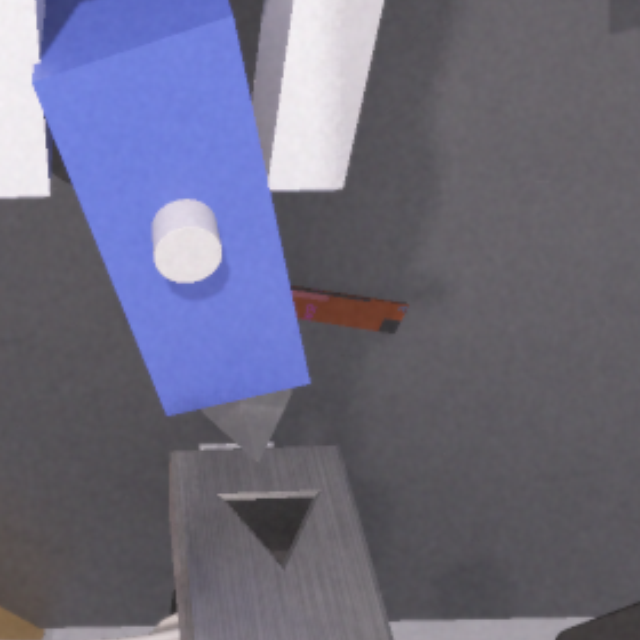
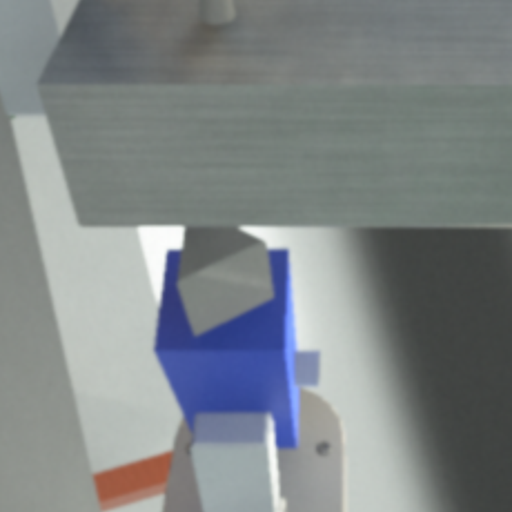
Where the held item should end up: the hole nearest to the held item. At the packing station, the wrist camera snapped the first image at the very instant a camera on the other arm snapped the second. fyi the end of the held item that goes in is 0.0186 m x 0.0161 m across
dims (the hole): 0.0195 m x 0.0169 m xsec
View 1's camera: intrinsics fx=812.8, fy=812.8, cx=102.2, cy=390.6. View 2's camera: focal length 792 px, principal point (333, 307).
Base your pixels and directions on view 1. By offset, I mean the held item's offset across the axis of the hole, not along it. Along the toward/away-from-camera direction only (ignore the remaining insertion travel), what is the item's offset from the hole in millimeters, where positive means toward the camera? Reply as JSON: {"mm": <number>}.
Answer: {"mm": -5}

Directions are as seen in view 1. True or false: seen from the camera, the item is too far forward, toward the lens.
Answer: False

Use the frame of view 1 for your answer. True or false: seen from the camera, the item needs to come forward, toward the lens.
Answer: True

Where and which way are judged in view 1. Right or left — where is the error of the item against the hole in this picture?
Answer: Left

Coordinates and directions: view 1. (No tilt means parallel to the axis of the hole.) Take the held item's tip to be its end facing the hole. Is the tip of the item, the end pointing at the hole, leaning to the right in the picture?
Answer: Yes
